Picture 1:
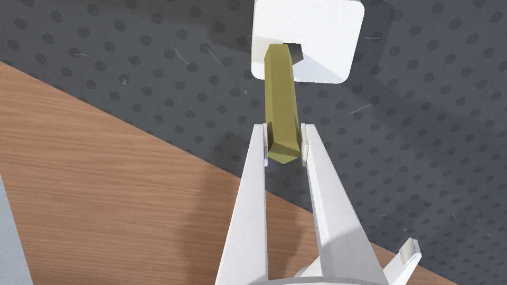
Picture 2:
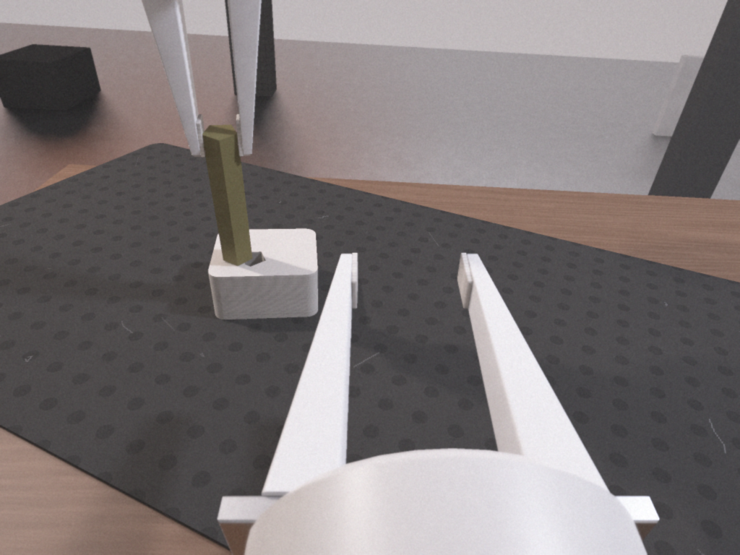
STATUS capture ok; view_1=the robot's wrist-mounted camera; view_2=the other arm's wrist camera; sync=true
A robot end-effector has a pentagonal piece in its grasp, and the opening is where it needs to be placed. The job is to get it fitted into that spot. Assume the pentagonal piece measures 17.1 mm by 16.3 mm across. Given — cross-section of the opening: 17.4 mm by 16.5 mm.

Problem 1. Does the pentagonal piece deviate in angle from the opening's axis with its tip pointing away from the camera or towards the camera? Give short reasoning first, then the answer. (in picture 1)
Tip at [278, 54]
50 mm back along its center line: [281, 108]
If it were straight, that would be at [282, 98]
The difference has a component of 10.7 px away from the camera
At about 1.6 px/mm, that's 10.7 / 1.6 = 6.7 mm
Its back end leans asin(6.7 / 50) = 8° that way, so its tip points towards the camera
=> Towards
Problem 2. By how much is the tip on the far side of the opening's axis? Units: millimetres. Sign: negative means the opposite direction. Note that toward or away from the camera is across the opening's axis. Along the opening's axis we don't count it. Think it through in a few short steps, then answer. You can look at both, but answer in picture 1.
Picture 1: tip at [278, 54], opening at [290, 54]
Picture 2: tip at [238, 256], opening at [251, 258]
Let g be the gap along the axis, d the offset away from picture 1's camera, and s the offset to the right in picture 1
s ≈ -7.6 mm
In picture 1 it looks -1.5 mm out along the axis: 0.45 g + 0.89 d + 0.03 s = -1.5
In picture 2 it looks 1.8 mm out along the axis: 0.84 g - 0.53 d + 0.06 s = 1.8
Solving: g = 1.4 mm, d = -2.1 mm
=> -2.1
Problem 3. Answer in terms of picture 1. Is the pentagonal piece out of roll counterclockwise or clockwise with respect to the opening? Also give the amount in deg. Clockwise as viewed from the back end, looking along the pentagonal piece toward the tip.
4° counterclockwise
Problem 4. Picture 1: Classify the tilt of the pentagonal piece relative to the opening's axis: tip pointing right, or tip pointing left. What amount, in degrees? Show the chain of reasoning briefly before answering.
Tip at [278, 54]
50 mm back along its center line: [281, 108]
If it were straight, that would be at [282, 98]
The difference has a component of 2.8 px left
At about 1.92 px/mm, that's 2.8 / 1.92 = 1.5 mm
Its back end leans asin(1.5 / 50) = 2° that way, so its tip points right
=> 2° right
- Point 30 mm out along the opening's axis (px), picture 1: [294, 78]
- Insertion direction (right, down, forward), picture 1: [0.00, -0.63, 0.78]
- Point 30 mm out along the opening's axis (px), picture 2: [247, 214]
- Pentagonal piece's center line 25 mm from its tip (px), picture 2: [233, 223]
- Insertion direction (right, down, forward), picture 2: [-0.05, 0.82, 0.57]
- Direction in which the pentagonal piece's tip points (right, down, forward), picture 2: [-0.07, 0.73, 0.68]
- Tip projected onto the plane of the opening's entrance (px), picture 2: [238, 258]
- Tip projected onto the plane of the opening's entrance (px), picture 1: [277, 53]
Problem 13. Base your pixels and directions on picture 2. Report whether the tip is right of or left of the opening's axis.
Left
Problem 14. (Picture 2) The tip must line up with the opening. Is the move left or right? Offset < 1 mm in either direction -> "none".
Right
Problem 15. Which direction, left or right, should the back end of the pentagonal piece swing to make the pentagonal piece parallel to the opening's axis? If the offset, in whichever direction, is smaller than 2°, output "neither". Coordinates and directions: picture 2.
neither
